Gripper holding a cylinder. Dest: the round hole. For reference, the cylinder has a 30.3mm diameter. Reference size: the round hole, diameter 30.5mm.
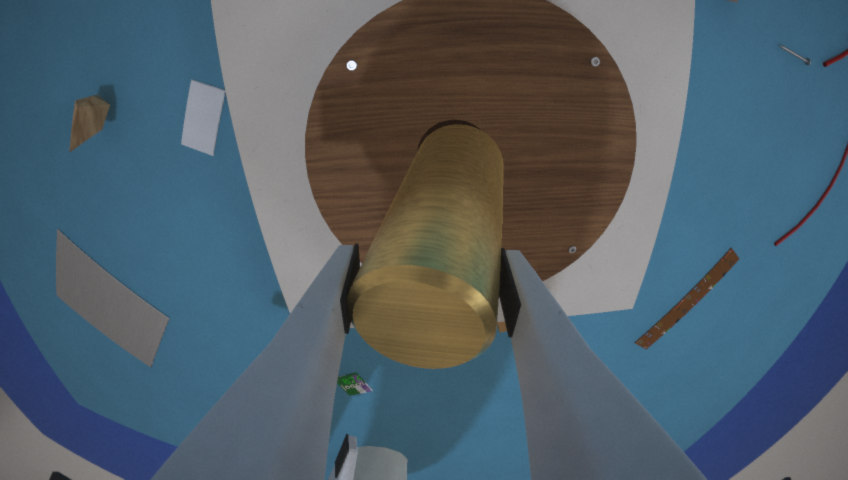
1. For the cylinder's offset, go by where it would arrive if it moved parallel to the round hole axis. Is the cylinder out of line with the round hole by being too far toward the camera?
Yes
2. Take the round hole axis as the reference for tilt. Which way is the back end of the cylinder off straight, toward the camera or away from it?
Away from the camera, by 2.0°.
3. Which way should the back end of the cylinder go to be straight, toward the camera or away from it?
Toward the camera, by 2.0°.
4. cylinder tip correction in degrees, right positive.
-11.6
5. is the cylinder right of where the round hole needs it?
yes
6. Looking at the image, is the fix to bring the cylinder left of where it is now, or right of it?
The fix is to bring it left.
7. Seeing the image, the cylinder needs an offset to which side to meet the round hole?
The left
